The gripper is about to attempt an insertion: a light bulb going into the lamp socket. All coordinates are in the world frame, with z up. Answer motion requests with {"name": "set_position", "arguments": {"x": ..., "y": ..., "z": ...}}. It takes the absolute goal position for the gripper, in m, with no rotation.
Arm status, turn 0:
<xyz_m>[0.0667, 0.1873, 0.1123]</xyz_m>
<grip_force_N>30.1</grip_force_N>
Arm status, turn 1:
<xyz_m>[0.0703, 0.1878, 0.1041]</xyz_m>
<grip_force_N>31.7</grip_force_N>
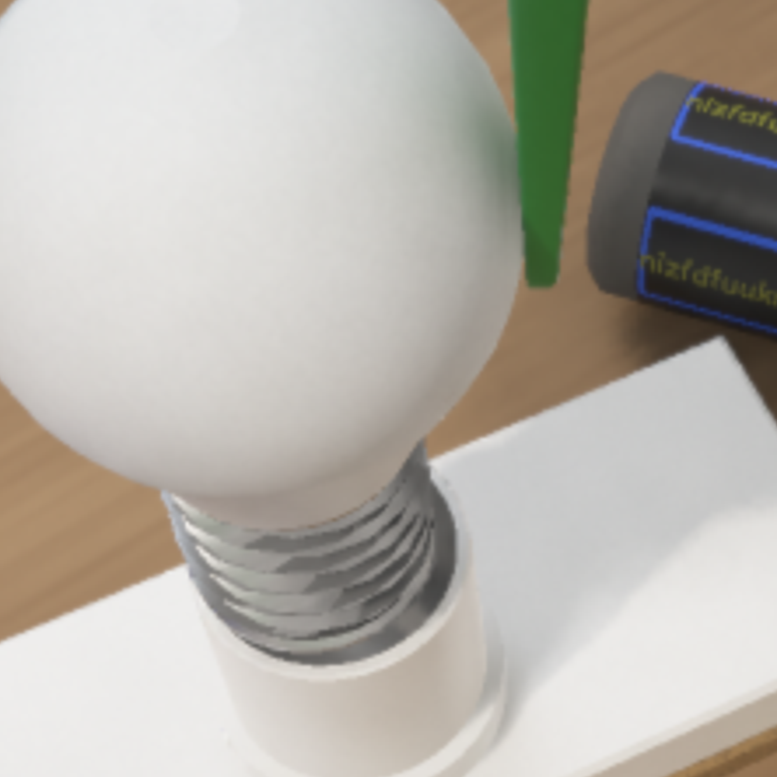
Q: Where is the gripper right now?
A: [0.0703, 0.1878, 0.1041]

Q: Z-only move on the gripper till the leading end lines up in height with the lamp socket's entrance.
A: {"name": "set_position", "arguments": {"x": 0.0703, "y": 0.1878, "z": 0.0987}}

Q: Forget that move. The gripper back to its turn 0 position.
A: {"name": "set_position", "arguments": {"x": 0.0667, "y": 0.1873, "z": 0.1123}}
